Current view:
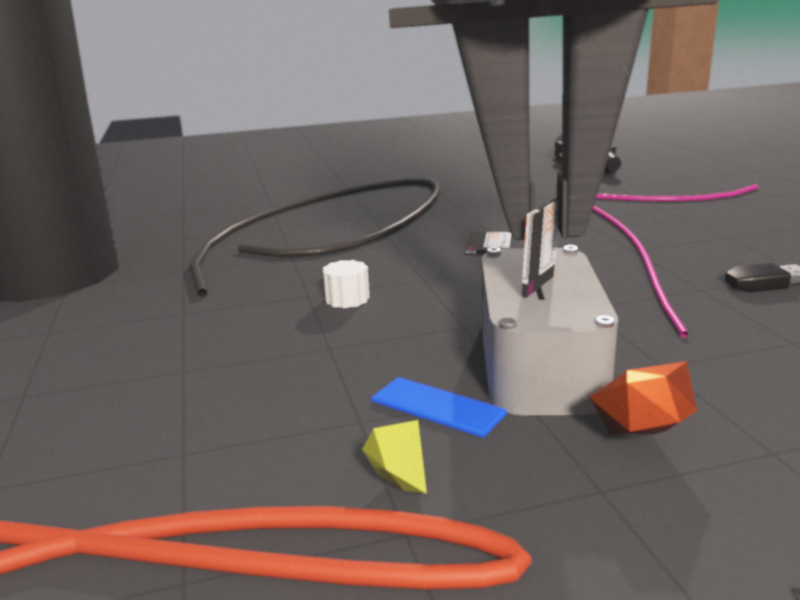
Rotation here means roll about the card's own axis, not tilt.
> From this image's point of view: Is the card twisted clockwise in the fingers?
Yes
